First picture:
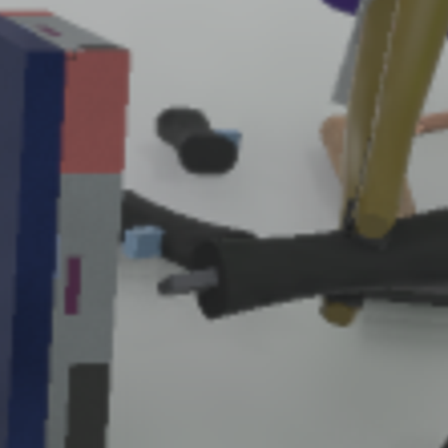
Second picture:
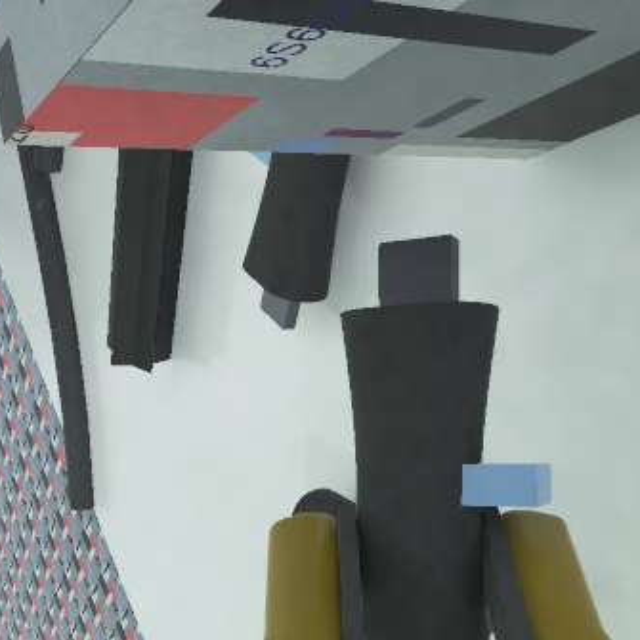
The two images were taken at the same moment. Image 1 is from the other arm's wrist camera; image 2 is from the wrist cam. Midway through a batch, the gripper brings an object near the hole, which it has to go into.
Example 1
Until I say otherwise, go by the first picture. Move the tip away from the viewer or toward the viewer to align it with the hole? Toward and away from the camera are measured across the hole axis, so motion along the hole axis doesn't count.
Away
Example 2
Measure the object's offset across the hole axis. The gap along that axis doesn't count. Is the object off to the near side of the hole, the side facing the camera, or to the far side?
near
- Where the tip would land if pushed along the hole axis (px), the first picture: (96, 288)
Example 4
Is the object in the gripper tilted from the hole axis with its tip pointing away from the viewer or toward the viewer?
Away
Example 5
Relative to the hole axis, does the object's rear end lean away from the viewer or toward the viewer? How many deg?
4° toward
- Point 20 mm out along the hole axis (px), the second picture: (469, 327)
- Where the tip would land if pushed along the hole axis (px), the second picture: (405, 128)
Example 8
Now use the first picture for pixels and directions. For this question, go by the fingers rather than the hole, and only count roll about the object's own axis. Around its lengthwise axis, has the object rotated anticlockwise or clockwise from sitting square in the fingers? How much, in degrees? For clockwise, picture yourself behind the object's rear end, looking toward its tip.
28° anticlockwise
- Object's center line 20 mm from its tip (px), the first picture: (291, 268)
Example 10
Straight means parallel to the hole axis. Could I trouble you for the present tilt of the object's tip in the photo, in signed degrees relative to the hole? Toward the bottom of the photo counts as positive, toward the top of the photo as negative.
+6°
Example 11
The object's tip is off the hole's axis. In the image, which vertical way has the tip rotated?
Down
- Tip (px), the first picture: (164, 286)
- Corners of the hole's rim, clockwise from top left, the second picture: (410, 127), (466, 98), (486, 99), (429, 128)
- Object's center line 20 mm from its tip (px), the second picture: (418, 441)
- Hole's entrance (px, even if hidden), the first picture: (86, 288)
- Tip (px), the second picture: (418, 240)
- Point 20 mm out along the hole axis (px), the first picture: (210, 285)
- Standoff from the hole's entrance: 10.7 mm
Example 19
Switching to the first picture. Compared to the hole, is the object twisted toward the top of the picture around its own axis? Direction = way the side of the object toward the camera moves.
Yes
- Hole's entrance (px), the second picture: (447, 113)
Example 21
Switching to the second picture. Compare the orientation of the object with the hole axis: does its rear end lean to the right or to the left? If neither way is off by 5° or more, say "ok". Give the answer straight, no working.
Left
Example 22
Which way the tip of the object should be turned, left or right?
It should be turned to the left.
